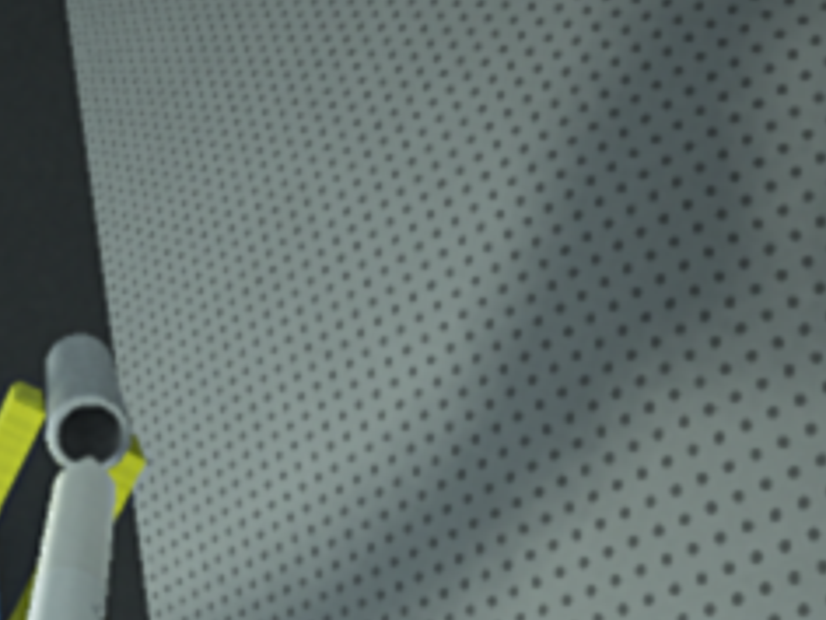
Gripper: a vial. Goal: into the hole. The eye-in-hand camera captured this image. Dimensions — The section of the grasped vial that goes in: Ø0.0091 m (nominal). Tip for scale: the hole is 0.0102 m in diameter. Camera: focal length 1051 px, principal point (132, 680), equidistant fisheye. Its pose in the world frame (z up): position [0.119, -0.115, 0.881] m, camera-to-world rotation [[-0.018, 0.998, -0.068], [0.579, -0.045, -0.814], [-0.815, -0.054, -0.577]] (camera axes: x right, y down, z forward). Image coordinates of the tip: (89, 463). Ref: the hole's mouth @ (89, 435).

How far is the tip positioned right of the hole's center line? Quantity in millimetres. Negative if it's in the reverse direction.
-0.7

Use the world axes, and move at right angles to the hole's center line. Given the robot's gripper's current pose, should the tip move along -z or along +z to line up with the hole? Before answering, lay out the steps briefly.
Move right ≈ 0.7 mm, along [-0.16, 0.57, -0.81]
Move farther from the camera ≈ -4.0 mm, along [0.82, -0.38, -0.43]
z: 0.7 × -0.81 + -4.0 × -0.43 = 1.2 mm
Answer: +z

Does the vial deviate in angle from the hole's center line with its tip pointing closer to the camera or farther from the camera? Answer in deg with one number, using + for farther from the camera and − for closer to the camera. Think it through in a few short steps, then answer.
Tip at (89, 463)
30 mm back along its center line: (72, 574)
If it were straight, that would be at (99, 536)
The difference has a component of 35.9 px farther from the camera
At about 7.11 px/mm, that's 35.9 / 7.11 = 5.0 mm
Its back end leans asin(5.0 / 30) = 10° that way, so its tip points closer to the camera
Answer: -10

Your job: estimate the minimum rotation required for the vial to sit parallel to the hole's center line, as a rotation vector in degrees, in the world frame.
[-5, -3, 11]

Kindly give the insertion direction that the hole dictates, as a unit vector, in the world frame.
[-0.56, -0.73, -0.41]

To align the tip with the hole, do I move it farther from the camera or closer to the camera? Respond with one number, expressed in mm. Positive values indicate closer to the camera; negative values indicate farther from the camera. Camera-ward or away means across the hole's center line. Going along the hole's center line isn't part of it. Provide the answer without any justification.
4.0

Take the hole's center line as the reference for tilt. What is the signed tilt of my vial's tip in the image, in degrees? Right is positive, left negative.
8°

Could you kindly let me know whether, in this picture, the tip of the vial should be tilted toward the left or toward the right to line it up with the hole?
The tip should be tilted toward the left.

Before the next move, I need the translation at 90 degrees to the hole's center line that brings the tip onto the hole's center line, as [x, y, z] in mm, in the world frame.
[-3.3, 1.9, 1.2]
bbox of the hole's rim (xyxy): [56, 403, 122, 466]
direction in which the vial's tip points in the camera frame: [0.04, -0.65, 0.76]
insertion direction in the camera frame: [-0.08, -0.50, 0.86]
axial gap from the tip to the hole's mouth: 1.8 mm
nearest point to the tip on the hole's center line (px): (90, 438)
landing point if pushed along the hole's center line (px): (88, 460)
